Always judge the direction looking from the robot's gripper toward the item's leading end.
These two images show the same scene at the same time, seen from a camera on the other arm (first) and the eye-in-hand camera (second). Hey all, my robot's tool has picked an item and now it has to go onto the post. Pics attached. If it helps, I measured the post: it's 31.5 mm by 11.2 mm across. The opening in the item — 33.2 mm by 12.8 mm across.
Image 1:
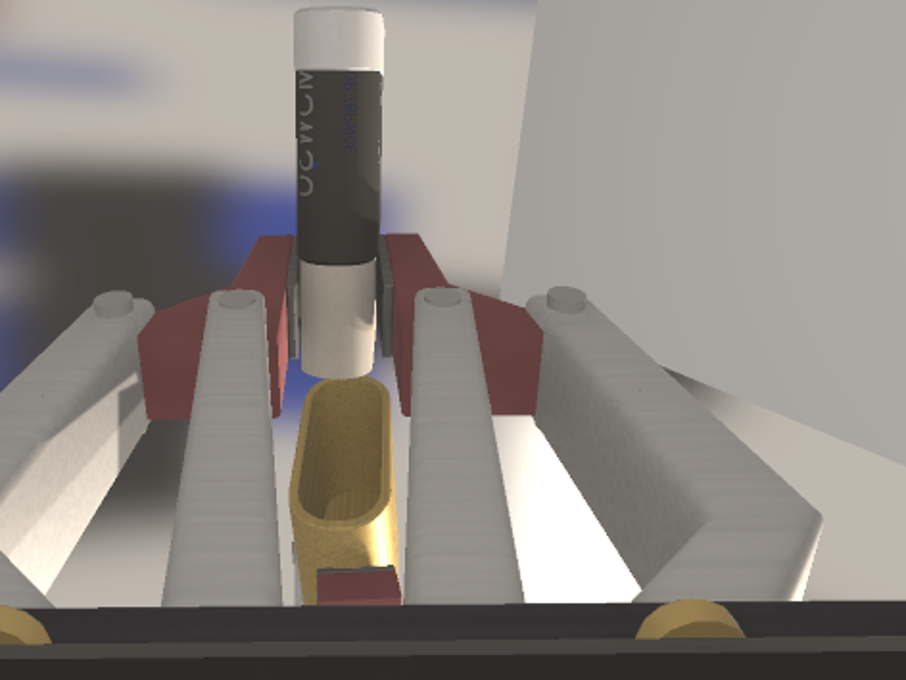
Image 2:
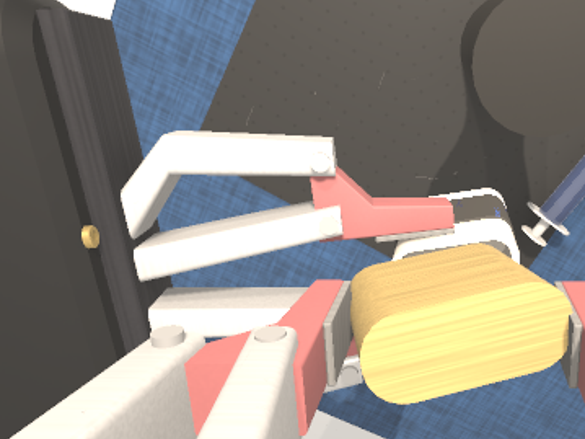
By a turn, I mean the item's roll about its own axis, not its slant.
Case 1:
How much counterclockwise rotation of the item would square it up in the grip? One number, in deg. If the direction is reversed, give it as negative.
-9
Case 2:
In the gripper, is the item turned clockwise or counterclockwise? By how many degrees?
Counterclockwise, 9 degrees
